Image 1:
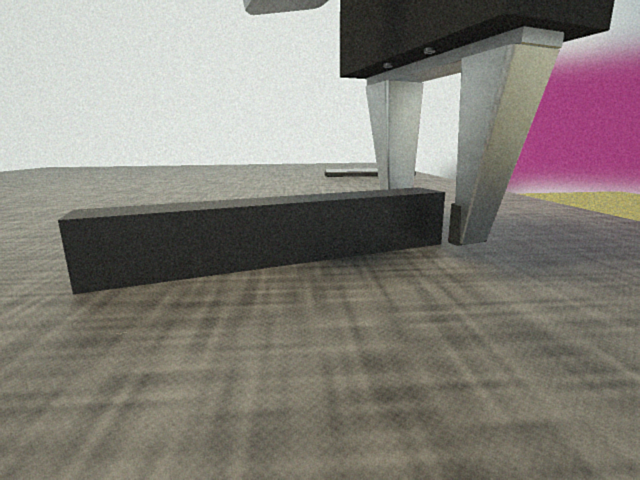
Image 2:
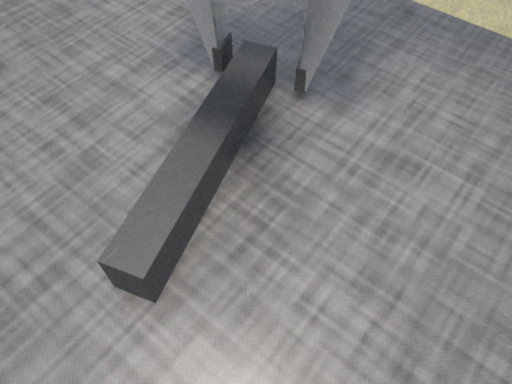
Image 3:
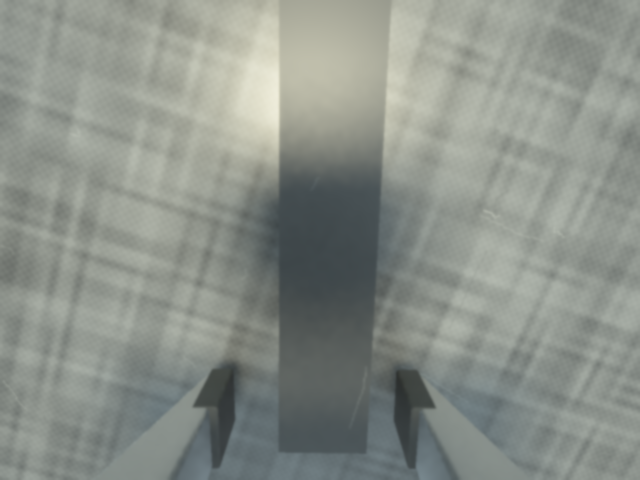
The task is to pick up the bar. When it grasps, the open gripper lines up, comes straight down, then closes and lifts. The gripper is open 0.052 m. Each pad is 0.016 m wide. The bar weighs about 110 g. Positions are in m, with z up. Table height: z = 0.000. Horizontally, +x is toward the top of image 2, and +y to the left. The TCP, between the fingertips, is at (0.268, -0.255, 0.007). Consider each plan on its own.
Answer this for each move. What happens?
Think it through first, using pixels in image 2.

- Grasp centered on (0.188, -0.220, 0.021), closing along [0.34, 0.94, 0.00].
Open fingertips: (160, 133) and (244, 157)
Their height above the table: 0.021 m
Way in: clear.
The fingers overlap it by 0.008 m from their tips.
Width at the pads: 0.023 m
Once gripped, the pads press on it head-on.
Weight: about 110 g
Center of mass: (206, 151), 0.002 m horizontally from the middle of where it's gripped
The pads can hold that.
Answer: It's held firmly, and lifts cleanly.

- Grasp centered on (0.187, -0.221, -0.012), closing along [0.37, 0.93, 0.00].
Open fingertips: (171, 169) and (247, 194)
Their height above the table: -0.012 m
Way in: a finger hits the table at (152, 165).
Answer: A finger hits the table on the way in.

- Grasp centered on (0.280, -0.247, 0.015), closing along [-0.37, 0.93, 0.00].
Open fingertips: (215, 60) and (284, 44)
Their height above the table: 0.015 m
Way in: clear.
The fingers overlap it by 0.014 m from their tips.
They only catch its edge, so the first finger pushes it aside.
Answer: A finger catches its edge, and pushes it aside.

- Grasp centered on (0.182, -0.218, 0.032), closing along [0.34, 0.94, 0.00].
Open fingertips: (150, 127) and (239, 152)
Their height above the table: 0.032 m
Way in: clear.
Between the pads: nothing. They close 0.002 m short of it.
Answer: The fingers miss it, and close on air.

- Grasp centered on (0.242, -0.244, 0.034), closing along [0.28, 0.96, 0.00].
Open fingertips: (205, 56) and (286, 71)
Their height above the table: 0.034 m
Way in: clear.
Between the pads: nothing. They close 0.005 m short of it.
Answer: The fingers miss it, and close on air.
